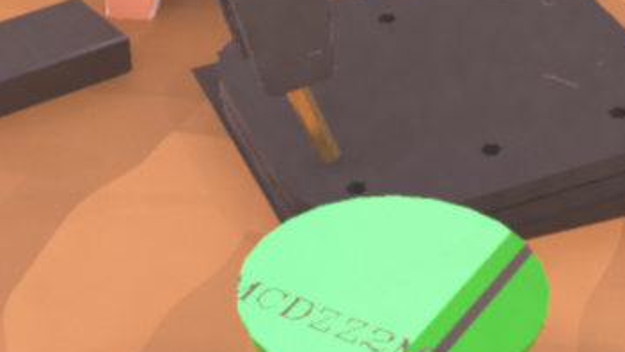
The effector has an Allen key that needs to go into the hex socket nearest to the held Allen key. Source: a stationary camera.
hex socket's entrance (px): (356, 188)
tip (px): (330, 157)
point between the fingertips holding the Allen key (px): (284, 63)
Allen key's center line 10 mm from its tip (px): (308, 111)
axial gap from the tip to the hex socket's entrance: 1 mm
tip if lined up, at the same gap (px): (356, 181)
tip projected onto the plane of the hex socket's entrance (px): (331, 163)

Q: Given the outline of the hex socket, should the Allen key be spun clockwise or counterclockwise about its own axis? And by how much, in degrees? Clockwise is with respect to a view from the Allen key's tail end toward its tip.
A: Hard to tell from this view: probably between 22 deg clockwise and 10 deg counterclockwise. A closer look or another angle would help.

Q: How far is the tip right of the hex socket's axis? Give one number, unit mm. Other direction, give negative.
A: -4

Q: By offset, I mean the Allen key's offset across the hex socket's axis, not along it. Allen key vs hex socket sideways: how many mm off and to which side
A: 4 mm, left

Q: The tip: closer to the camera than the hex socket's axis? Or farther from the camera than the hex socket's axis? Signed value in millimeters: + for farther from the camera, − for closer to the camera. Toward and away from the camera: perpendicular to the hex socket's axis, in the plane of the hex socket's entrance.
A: 7

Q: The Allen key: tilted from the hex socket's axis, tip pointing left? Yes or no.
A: no

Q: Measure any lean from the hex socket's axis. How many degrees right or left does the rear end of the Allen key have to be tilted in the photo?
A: 17° right.
